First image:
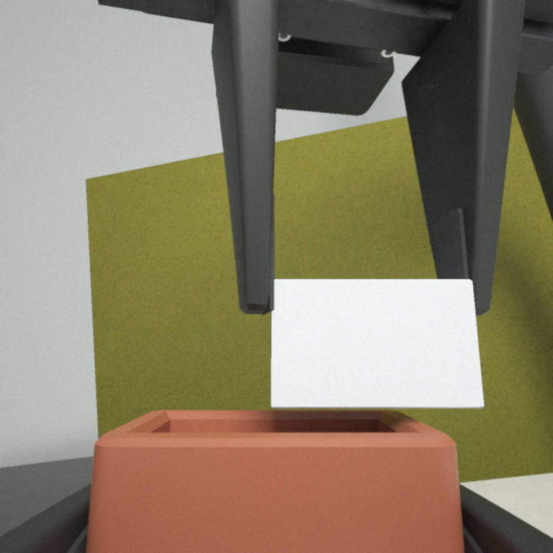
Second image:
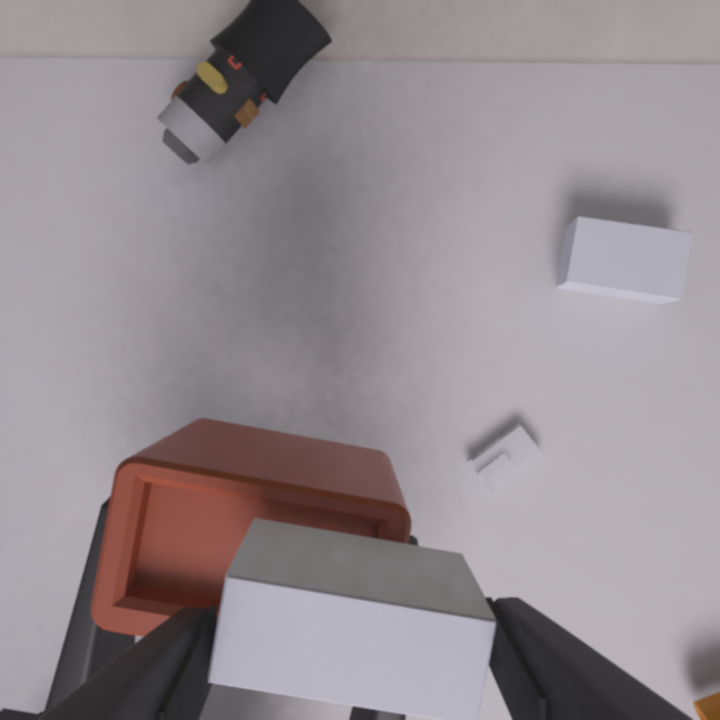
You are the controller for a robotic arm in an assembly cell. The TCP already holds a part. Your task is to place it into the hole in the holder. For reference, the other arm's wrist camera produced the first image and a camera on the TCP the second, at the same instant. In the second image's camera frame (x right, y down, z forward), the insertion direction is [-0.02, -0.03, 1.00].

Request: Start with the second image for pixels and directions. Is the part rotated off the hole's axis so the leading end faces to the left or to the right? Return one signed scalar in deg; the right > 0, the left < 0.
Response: 0
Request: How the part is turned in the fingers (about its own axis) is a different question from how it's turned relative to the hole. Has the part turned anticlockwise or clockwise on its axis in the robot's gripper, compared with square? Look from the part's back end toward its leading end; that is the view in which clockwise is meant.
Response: clockwise
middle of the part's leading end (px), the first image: x=368, y=403
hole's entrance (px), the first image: x=274, y=420
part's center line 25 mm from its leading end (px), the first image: x=363, y=295
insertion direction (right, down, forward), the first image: [0.00, 0.98, -0.19]
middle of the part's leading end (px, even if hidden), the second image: x=351, y=576
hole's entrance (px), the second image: x=250, y=563
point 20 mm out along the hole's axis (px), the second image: x=231, y=609
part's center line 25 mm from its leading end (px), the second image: x=352, y=643
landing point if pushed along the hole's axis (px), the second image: x=351, y=569
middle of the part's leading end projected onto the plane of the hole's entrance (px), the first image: x=368, y=418
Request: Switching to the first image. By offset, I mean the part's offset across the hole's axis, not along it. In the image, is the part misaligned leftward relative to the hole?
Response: No
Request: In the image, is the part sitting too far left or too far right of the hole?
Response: Right
